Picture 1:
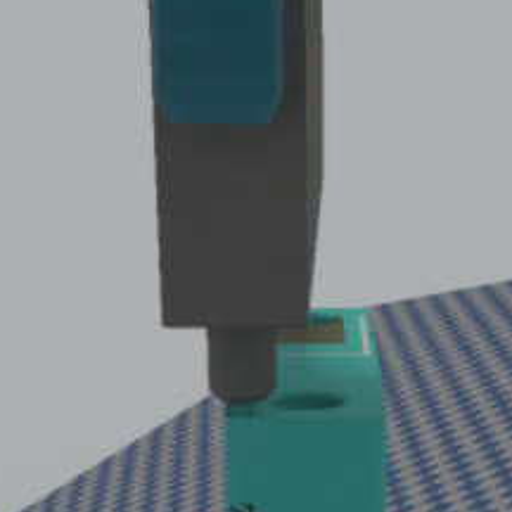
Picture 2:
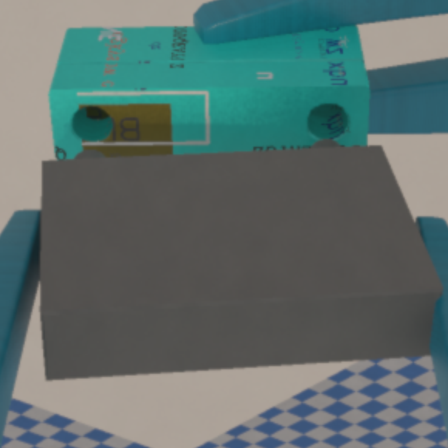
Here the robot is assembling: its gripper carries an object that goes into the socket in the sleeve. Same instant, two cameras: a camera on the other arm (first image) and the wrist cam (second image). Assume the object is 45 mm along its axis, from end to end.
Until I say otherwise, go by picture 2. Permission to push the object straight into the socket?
Not yet. Tilt the object's back end 7 degrees left, pivoting on its leading end. Shift the object 5 mm towards the camera. Then slide it straight in.
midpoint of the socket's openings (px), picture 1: [305, 355]
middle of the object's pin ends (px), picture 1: [255, 325]
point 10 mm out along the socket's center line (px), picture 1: [305, 245]
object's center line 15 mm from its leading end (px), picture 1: [252, 160]
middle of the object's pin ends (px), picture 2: [208, 157]
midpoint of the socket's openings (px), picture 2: [209, 124]
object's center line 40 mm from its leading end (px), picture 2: [239, 312]
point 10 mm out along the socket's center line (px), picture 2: [208, 155]
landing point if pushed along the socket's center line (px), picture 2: [208, 148]
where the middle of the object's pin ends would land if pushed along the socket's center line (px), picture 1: [255, 355]
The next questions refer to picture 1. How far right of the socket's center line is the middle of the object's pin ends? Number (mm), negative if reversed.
-5
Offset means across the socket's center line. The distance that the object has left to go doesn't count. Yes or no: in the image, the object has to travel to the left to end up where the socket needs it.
No
